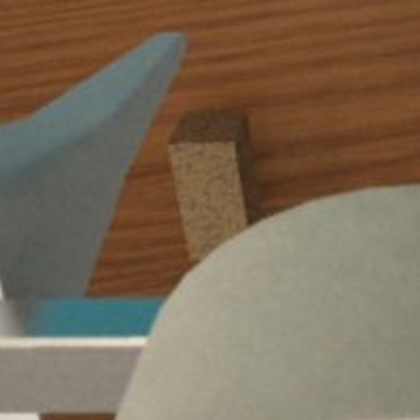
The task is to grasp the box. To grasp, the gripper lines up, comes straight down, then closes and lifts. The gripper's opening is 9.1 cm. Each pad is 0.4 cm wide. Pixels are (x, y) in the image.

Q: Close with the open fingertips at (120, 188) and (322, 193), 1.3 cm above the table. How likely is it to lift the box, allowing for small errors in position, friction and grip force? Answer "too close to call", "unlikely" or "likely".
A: likely
